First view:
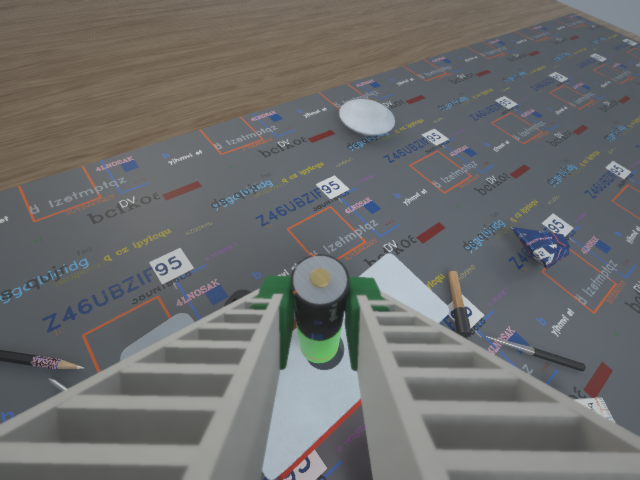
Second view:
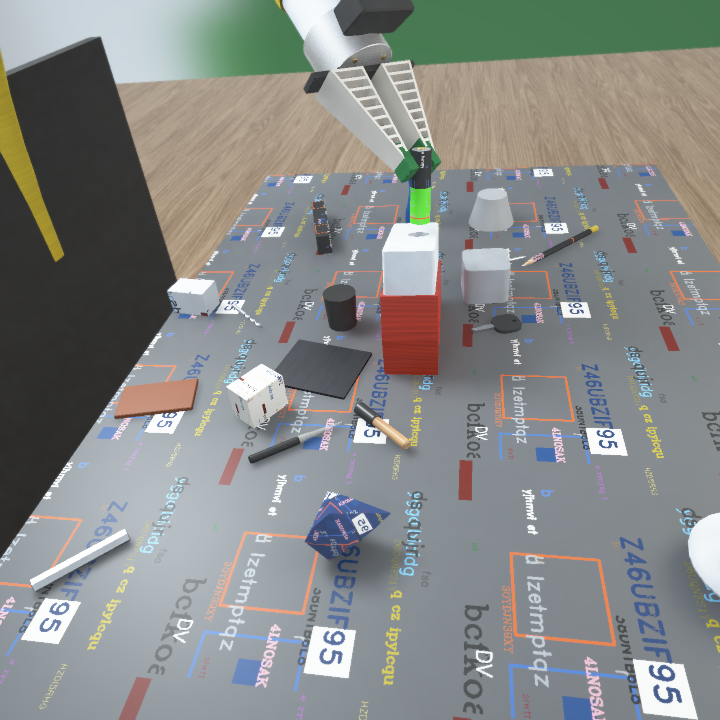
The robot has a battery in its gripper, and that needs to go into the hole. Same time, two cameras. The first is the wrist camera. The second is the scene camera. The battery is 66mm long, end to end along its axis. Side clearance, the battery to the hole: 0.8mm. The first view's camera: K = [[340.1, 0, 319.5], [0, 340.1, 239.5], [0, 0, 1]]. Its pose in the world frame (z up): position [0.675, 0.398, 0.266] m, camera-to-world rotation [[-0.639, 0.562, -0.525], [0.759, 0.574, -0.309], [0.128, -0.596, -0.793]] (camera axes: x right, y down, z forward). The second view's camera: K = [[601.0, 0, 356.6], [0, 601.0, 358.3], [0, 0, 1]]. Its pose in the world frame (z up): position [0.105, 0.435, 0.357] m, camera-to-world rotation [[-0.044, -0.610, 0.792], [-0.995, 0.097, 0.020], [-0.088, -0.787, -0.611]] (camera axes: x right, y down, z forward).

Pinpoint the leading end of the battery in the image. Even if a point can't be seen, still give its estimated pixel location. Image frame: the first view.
(319, 343)
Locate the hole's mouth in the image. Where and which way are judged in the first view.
(324, 348)
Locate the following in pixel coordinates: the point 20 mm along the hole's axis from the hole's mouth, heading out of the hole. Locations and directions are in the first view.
(322, 340)
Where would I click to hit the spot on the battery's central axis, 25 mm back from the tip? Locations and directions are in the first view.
(319, 324)
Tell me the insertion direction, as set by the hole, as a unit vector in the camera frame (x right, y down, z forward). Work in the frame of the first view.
[0.06, 0.47, 0.88]
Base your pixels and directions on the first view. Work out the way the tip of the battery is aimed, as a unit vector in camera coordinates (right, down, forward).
[-0.01, 0.56, 0.83]
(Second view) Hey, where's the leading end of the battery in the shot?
(419, 222)
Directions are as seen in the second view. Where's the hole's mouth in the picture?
(418, 234)
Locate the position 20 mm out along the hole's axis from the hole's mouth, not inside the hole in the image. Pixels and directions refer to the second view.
(417, 212)
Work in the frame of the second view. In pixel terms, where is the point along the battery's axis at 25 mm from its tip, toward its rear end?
(420, 195)
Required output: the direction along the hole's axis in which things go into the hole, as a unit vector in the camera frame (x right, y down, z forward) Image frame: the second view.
[0.05, 0.91, 0.40]
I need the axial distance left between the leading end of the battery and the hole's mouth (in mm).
11.2
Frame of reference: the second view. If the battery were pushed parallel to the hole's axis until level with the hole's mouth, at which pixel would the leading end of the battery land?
(420, 234)
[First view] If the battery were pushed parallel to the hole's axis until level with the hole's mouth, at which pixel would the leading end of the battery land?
(320, 347)
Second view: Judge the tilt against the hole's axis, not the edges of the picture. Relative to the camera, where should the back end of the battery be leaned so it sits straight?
Away from the camera
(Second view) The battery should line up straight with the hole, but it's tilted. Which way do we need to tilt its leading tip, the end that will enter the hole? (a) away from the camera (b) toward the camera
b
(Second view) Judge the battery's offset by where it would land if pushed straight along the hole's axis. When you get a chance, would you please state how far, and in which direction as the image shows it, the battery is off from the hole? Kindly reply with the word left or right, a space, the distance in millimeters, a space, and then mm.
right 1.7 mm
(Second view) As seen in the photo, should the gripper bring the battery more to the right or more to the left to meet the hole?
It should bring it more to the left.
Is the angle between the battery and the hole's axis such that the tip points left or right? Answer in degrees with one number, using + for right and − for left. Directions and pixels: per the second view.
-1.6
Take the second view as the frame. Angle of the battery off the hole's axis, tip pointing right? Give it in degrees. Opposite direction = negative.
-1.6
